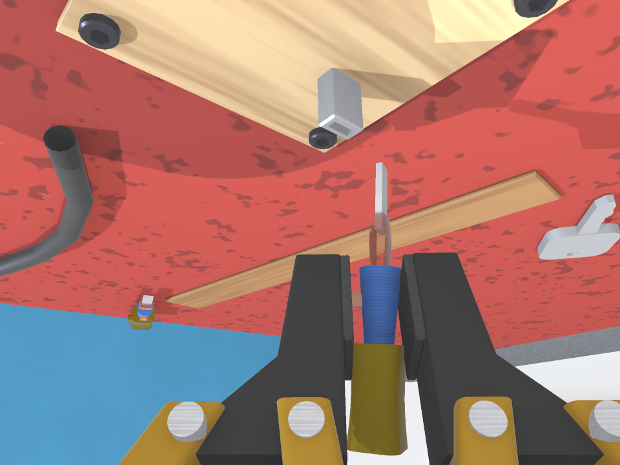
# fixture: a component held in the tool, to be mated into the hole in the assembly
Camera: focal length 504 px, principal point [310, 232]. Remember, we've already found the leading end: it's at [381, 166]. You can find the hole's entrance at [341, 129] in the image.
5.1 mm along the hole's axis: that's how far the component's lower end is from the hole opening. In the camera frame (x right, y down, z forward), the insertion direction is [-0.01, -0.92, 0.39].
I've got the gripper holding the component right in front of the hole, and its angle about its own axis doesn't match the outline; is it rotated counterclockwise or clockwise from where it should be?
It's rotated 29° clockwise from where it should be.
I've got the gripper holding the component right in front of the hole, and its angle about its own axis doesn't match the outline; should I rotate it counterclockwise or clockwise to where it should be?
Rotate it 29° counterclockwise.
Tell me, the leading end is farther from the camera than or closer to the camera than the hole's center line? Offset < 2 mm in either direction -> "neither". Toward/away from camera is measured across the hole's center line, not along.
Farther
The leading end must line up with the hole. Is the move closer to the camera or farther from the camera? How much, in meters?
0.0059 m closer
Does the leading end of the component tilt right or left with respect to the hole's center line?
Right
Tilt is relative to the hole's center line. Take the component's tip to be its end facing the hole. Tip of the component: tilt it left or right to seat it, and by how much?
Left by 5°
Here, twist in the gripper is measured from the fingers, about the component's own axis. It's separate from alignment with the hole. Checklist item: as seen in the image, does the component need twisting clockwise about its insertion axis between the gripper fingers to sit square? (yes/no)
Yes
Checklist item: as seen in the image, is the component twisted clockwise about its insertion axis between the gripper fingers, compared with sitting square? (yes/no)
No
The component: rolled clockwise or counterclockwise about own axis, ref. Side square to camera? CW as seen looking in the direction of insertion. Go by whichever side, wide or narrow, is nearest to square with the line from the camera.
Counterclockwise
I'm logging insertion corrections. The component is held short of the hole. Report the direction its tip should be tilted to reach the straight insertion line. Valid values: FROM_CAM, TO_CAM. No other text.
FROM_CAM
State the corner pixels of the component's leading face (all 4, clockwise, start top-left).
[375, 162], [382, 162], [387, 170], [381, 170]
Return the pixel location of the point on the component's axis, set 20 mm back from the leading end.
[380, 271]
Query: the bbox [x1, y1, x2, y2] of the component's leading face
[375, 162, 387, 170]
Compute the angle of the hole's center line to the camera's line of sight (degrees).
56
